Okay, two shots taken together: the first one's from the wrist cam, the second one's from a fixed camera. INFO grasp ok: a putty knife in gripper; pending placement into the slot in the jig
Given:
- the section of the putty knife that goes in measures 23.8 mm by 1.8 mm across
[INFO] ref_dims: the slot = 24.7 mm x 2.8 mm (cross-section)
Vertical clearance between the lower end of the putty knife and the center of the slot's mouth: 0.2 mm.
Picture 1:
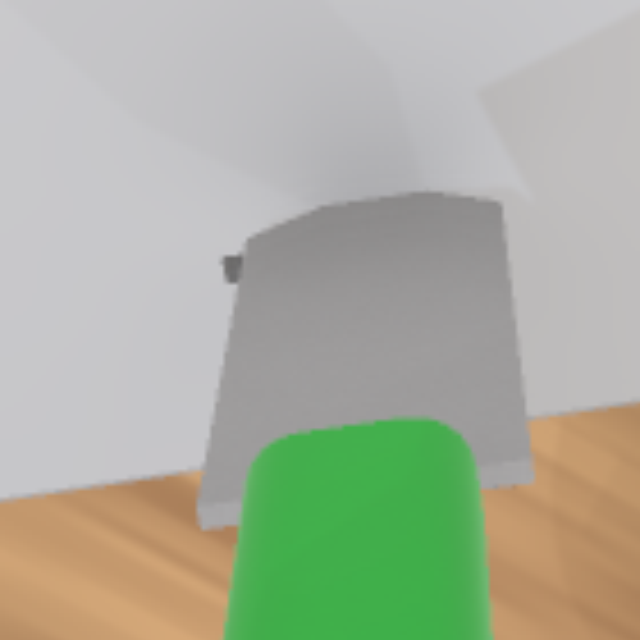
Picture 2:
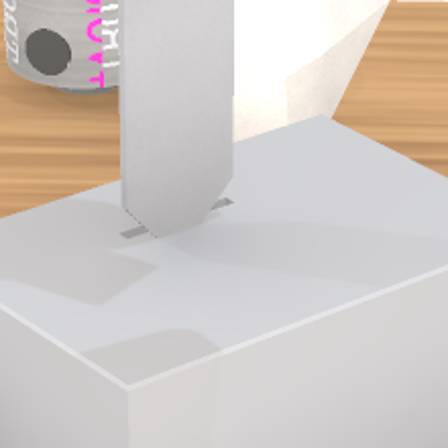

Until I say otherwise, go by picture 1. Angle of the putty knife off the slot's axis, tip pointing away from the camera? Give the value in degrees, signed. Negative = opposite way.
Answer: +2
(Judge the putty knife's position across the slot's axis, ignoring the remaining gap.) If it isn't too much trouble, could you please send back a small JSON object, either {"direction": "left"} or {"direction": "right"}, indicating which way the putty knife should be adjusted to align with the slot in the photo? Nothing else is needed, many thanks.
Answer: {"direction": "left"}
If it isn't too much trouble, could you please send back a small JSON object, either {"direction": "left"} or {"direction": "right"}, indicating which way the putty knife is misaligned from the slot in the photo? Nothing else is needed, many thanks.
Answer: {"direction": "right"}
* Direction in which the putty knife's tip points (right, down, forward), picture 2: [-0.04, 0.84, 0.54]
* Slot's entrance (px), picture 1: (350, 251)
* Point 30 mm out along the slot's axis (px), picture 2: (173, 67)
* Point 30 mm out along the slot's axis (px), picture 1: (345, 374)
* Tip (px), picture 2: (178, 230)
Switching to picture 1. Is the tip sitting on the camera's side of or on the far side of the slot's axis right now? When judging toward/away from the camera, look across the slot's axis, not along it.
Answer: Camera's side
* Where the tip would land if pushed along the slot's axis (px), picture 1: (376, 202)
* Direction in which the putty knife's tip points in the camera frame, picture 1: [-0.02, -0.26, 0.97]
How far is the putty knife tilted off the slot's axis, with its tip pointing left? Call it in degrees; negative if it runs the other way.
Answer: 0
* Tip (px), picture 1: (376, 202)
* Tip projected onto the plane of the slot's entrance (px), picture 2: (178, 231)
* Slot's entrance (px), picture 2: (177, 217)
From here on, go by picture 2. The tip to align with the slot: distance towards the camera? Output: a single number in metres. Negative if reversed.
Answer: -0.0055
